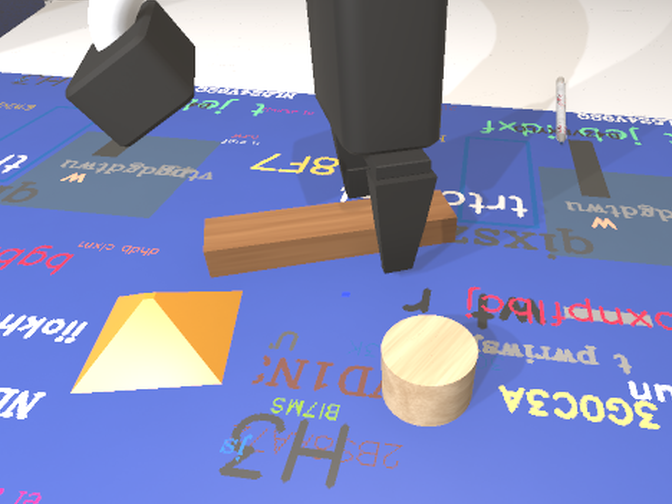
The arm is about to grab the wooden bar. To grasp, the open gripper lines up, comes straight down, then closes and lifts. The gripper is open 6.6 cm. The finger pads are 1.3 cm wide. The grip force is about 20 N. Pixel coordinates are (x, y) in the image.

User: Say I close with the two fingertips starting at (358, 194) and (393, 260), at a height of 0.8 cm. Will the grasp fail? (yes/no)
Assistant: no
